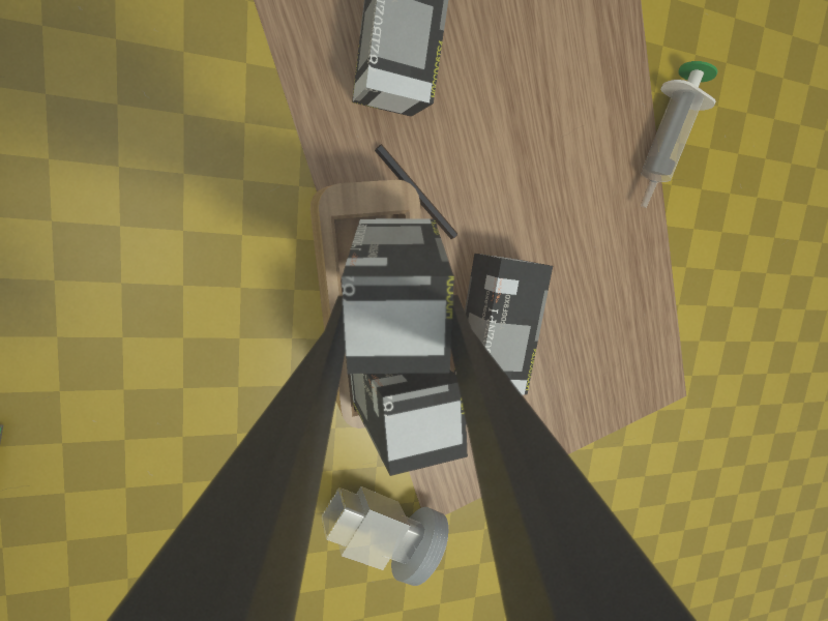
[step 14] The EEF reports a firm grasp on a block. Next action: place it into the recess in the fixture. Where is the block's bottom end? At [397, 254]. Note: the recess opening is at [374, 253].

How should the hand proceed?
Tilt the block's tail end 16° up in the image and 12° away from the camera, pivoting on its tip. Twist it 2° counterclockwise, as seen from its tail end. Move the block 3 mm down in the image and 7 mm toward the camera. Then push it straight in.
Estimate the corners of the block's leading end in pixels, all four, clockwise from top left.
[360, 219], [434, 218], [432, 288], [363, 288]
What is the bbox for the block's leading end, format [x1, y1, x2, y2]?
[360, 218, 434, 288]
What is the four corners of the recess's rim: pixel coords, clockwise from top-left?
[334, 219], [406, 213], [411, 284], [342, 293]
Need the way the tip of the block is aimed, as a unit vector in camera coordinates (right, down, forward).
[-0.02, -0.40, 0.92]
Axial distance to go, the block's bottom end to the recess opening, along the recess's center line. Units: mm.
Hard to tell when looking along the axis: about 6 to 29 mm. A look from the side would settle it.
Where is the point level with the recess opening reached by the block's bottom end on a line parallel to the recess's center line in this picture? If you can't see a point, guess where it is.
[388, 252]
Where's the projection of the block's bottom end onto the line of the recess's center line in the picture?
[382, 256]
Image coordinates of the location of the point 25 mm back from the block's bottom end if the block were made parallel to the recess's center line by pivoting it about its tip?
[415, 260]
